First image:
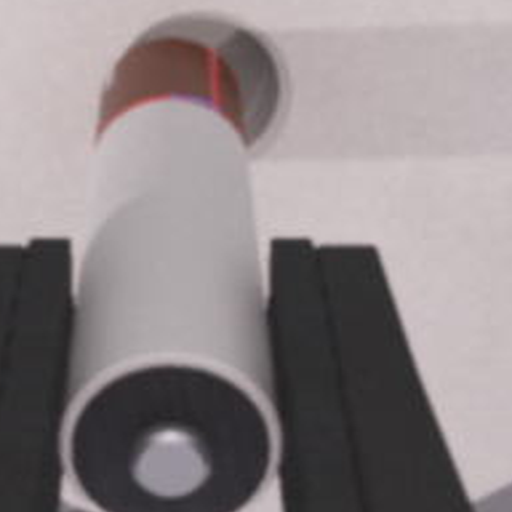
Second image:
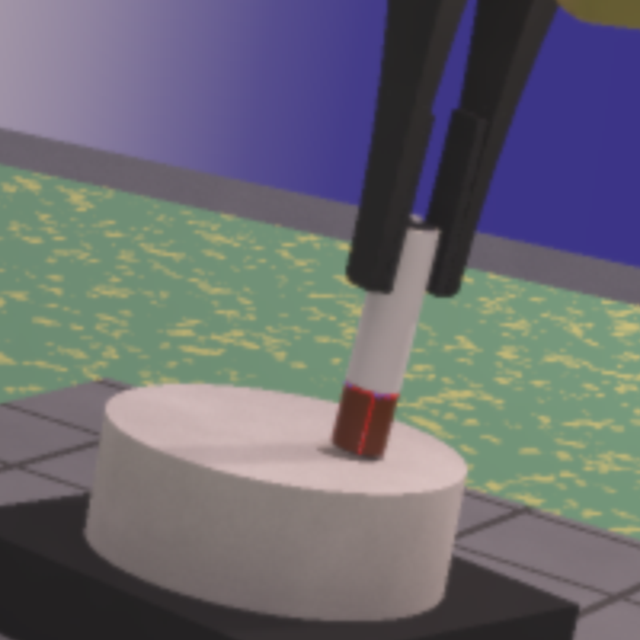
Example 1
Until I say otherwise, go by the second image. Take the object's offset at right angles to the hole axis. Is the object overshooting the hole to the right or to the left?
right
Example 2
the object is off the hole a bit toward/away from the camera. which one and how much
away, 1.7 mm
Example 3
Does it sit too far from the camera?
Yes.
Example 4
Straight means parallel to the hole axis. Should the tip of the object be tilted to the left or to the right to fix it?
The tip should be tilted to the right.
